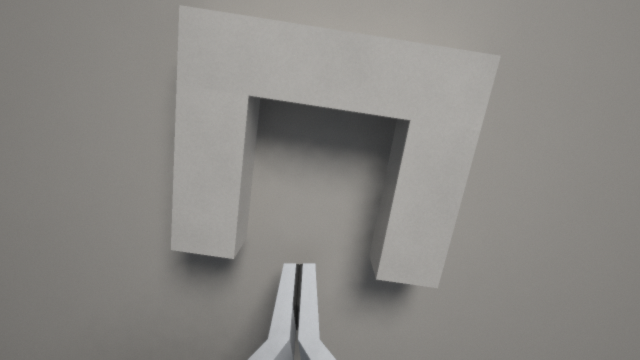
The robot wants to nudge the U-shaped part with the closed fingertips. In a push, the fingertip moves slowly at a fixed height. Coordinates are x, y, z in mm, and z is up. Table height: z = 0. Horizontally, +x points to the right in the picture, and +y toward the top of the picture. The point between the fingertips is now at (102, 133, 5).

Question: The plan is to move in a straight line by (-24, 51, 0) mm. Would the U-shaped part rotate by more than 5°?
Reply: Yes

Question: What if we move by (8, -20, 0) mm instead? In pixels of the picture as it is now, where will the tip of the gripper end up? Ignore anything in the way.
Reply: (320, 322)

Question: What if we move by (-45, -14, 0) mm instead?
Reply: (190, 307)
